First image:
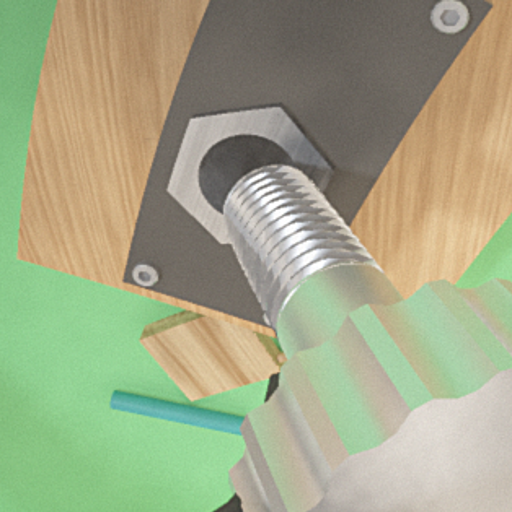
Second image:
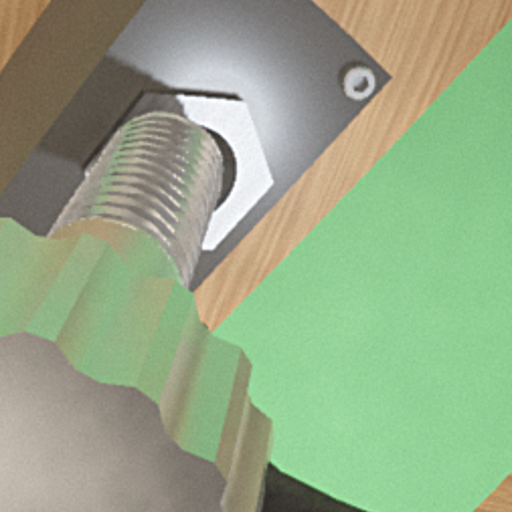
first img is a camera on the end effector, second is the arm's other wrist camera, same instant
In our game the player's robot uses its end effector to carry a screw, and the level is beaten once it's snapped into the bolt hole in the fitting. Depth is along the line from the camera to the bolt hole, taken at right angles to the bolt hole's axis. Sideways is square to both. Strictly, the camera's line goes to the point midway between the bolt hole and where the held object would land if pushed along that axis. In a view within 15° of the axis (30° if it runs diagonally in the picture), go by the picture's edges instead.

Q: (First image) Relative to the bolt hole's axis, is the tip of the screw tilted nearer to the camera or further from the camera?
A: Further

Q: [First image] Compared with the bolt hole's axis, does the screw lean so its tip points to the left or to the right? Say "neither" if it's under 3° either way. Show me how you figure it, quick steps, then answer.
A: Tip at x=269, y=207
50 mm back along its center line: x=363, y=357
If it were straight, that would be at x=214, y=395
The difference has a component of 127.2 px to the right
At about 6.89 px/mm, that's 127.2 / 6.89 = 18.5 mm
Its tail end leans asin(18.5 / 50) = 22° that way, so its tip points to the left
=> Left

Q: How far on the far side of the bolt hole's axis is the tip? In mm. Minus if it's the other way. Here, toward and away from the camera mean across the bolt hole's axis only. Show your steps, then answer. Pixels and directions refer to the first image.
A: The first image: tip at x=269, y=207, bolt hole at x=247, y=179
The second image: tip at x=166, y=163, bolt hole at x=182, y=175
Let g be the gap along the axis, d the offset away from the first image's camera, and s the offset to the right in the first image
s ≈ 6.4 mm
In the first image it looks 3.7 mm out along the axis: 0.52 g + 0.85 d - 0.04 s = 3.7
In the second image it looks -3.1 mm out along the axis: 0.52 g - 0.36 d - 0.77 s = -3.1
Solving: g = 4.7 mm, d = 1.8 mm
=> 1.8
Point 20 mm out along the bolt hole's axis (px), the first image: x=224, y=234
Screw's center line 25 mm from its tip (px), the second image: x=133, y=231
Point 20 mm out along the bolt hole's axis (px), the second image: x=215, y=233
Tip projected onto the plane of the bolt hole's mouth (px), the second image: x=159, y=151
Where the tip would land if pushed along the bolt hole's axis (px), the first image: x=273, y=195

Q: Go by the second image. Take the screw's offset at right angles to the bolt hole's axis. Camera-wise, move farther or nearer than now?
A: Farther

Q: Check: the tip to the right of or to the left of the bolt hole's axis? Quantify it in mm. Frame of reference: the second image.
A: Left, 1.2 mm

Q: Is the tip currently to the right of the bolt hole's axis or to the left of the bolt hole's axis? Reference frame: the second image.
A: Left
